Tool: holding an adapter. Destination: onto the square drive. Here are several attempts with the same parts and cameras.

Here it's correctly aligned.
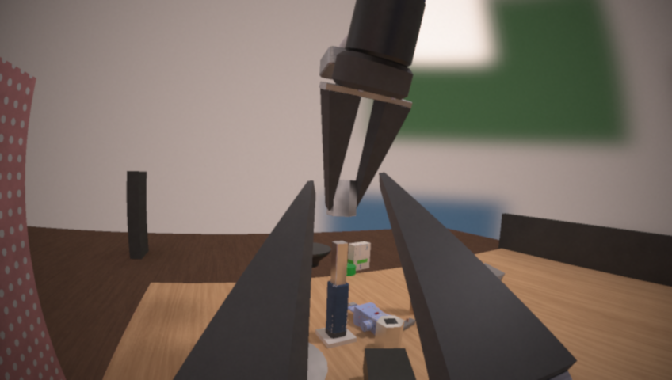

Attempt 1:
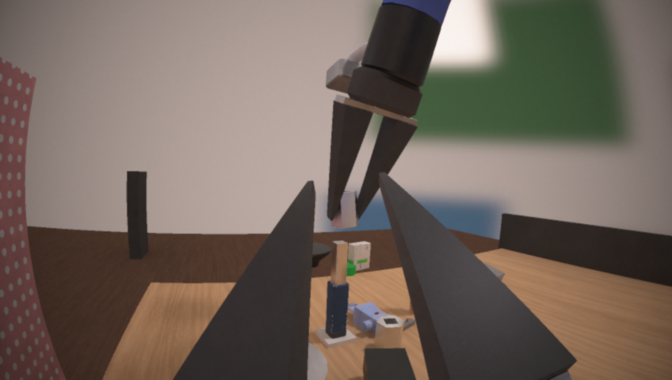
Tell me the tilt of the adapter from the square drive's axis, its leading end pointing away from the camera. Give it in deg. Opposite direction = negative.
4
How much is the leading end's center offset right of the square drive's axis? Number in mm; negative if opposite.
4.6
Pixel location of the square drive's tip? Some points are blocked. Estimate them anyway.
[340, 242]
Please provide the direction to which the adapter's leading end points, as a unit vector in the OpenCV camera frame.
[0.07, 0.99, 0.10]
